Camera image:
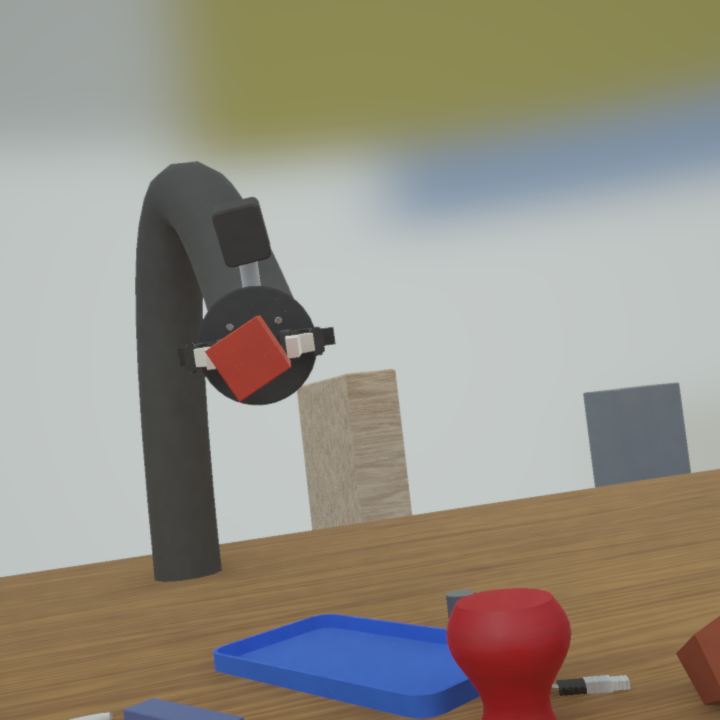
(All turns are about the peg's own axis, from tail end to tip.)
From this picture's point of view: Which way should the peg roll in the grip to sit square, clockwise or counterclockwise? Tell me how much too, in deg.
Clockwise, 26.3°

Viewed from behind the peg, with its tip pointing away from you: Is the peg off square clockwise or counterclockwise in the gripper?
Clockwise

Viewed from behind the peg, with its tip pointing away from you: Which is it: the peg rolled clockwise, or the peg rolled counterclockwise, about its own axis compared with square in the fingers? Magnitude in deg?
Clockwise, 26.3°

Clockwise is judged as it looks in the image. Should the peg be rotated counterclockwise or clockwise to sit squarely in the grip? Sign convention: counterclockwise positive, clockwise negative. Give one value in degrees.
-26.3
